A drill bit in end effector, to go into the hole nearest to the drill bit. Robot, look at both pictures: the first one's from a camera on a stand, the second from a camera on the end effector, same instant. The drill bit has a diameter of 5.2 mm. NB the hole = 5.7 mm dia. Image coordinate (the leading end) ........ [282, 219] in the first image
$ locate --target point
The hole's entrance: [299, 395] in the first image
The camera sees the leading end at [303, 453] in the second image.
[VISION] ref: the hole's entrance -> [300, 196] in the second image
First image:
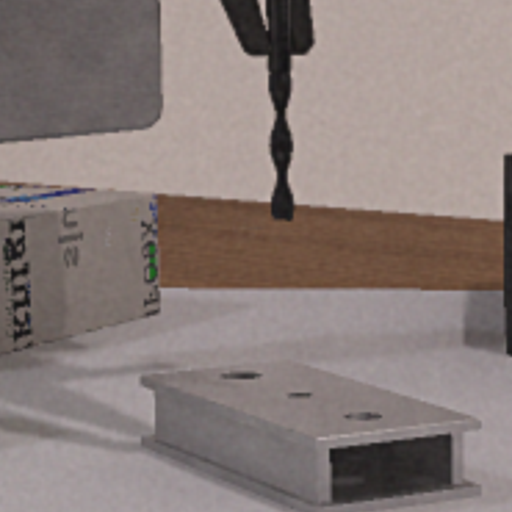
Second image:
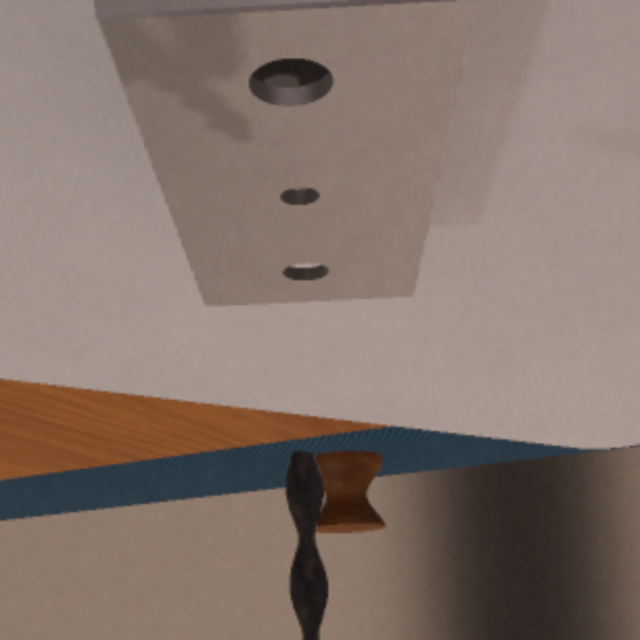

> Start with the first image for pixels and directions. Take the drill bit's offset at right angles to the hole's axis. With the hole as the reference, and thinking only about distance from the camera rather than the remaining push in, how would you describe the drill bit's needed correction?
Closer to the camera
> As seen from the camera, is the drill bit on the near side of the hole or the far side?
far
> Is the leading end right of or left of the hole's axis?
left
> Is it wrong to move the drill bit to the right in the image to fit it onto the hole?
No
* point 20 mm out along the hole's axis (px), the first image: [297, 304]
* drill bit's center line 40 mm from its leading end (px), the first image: [278, 32]
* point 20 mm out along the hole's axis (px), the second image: [305, 332]
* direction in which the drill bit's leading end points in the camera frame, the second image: [-0.04, -0.99, 0.11]
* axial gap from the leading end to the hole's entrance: 38.1 mm
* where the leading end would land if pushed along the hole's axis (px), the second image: [291, 182]
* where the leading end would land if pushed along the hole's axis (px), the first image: [286, 392]
